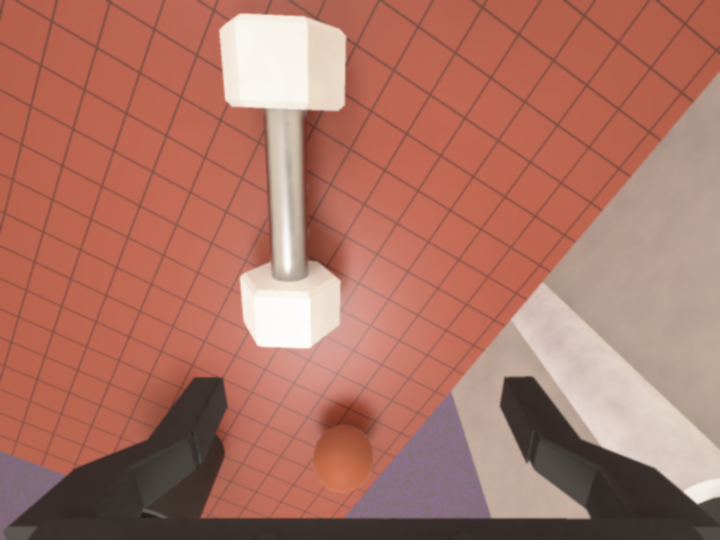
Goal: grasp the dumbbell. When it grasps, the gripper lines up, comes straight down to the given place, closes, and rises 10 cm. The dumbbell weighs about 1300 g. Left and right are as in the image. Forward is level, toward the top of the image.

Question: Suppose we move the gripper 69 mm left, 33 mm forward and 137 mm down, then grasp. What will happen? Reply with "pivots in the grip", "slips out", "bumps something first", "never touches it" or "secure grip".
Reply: secure grip
